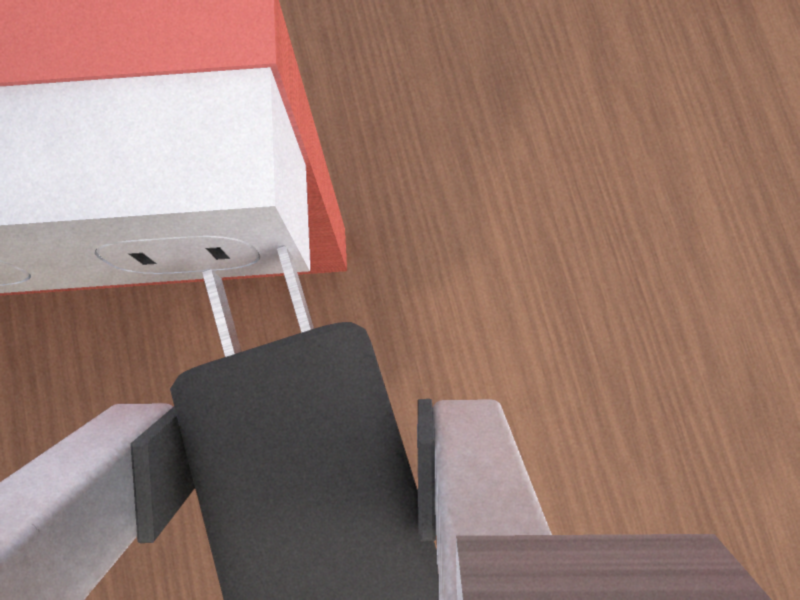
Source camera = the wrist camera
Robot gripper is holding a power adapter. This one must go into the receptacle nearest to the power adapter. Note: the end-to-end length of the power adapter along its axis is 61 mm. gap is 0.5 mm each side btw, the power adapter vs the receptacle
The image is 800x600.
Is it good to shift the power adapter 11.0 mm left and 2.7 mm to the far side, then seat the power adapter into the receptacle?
Not yet. Swing the power adapter's tail end 13° left and 3° to the far side, pivoting on its leading end. Then make that move, and guide it straight in.
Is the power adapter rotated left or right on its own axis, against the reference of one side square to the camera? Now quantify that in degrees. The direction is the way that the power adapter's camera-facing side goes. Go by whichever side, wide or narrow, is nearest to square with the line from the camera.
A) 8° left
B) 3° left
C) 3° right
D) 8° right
A
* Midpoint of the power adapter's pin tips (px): [247, 261]
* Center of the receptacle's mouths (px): [180, 256]
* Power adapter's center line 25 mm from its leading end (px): [288, 404]
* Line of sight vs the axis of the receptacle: 74°
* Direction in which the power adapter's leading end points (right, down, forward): [-0.30, -0.93, 0.20]
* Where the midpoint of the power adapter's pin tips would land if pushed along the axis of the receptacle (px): [247, 251]
